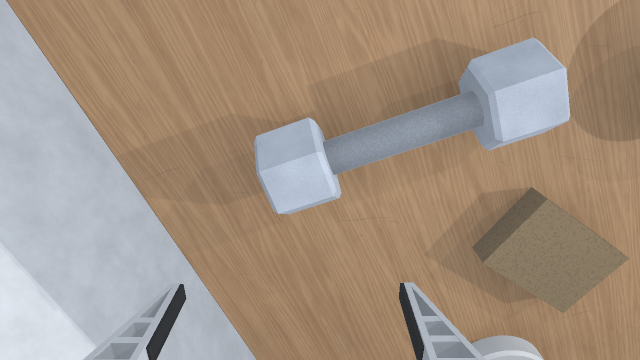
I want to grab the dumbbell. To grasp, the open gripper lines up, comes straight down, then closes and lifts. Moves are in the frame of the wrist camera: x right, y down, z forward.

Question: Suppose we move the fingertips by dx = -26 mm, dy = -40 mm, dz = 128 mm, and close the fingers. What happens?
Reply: A finger hits the dumbbell on the way in.

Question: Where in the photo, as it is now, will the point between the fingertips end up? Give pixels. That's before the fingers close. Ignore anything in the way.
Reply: (269, 176)

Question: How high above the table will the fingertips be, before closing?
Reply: 27 mm
